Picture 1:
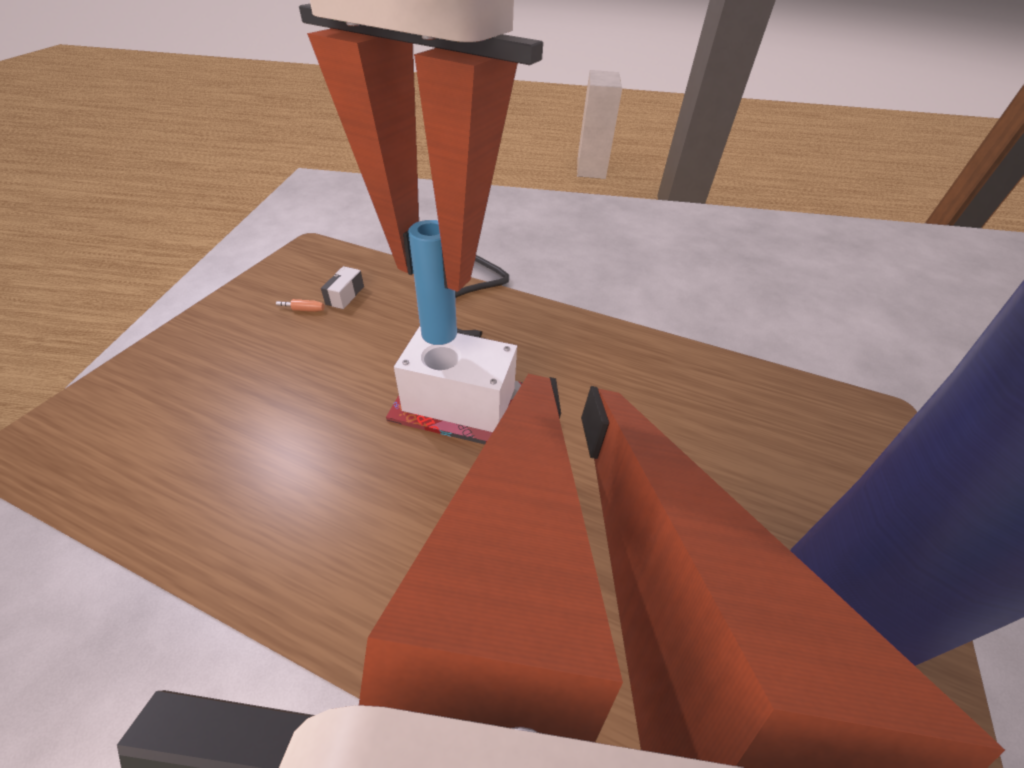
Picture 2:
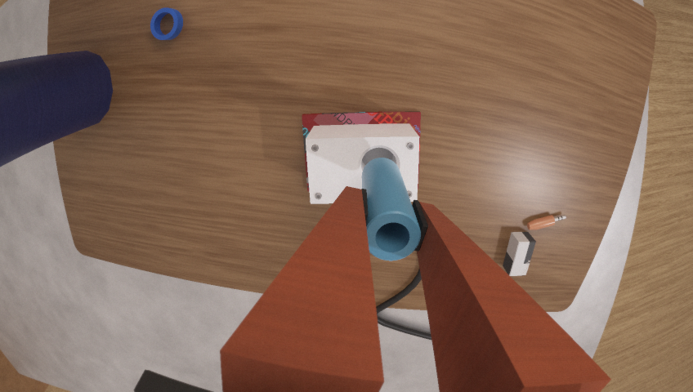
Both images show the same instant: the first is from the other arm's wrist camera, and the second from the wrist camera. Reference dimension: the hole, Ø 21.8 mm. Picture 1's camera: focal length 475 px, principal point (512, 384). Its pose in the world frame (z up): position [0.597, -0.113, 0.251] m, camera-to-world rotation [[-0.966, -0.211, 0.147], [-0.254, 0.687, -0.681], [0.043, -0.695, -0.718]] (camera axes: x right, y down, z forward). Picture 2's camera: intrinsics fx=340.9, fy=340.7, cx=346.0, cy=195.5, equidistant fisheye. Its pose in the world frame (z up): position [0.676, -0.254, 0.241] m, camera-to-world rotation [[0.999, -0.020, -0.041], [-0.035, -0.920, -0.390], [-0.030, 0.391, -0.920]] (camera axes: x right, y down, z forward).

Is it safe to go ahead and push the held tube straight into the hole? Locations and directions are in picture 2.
Yes. It's lined up and straight, so slide it straight in.
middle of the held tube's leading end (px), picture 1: (439, 333)
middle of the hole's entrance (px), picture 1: (441, 356)
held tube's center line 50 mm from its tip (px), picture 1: (432, 260)
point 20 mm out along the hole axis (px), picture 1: (439, 331)
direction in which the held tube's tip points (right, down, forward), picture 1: [-0.04, 0.69, 0.72]
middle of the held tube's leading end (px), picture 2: (381, 176)
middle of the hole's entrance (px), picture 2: (379, 165)
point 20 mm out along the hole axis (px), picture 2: (381, 176)
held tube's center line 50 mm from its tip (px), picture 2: (388, 216)
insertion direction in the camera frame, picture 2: [0.03, -0.39, 0.92]
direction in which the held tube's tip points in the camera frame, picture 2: [0.03, -0.39, 0.92]
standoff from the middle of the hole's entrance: 18.7 mm
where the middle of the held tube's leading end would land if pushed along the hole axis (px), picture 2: (379, 165)
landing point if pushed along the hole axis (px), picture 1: (441, 356)
